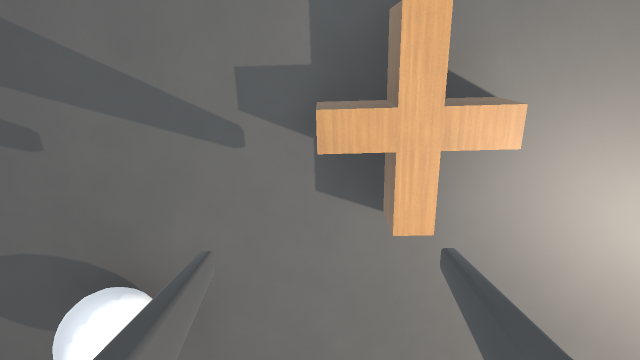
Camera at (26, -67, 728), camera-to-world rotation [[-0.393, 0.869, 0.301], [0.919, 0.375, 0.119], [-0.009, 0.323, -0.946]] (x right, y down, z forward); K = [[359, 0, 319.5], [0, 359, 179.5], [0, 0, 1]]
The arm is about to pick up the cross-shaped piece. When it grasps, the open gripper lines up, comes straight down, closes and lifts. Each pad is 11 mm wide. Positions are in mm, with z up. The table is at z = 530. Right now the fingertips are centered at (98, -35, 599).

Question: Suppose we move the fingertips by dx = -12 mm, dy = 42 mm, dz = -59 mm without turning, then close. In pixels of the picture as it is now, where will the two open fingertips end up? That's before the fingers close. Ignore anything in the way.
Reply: (319, 213) and (483, 211)

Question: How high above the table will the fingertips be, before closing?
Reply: 10 mm

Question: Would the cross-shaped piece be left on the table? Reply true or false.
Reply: false

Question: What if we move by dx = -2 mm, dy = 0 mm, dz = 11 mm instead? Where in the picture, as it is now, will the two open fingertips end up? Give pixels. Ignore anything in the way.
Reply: (207, 271) and (451, 268)

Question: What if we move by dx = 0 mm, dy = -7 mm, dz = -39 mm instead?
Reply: (223, 215) and (405, 212)

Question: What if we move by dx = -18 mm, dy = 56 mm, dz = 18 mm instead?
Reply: (359, 301) and (614, 298)

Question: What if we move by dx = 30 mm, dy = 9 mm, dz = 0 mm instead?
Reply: (213, 321) and (425, 319)

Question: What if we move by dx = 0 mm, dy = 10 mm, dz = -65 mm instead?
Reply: (262, 207) and (421, 205)
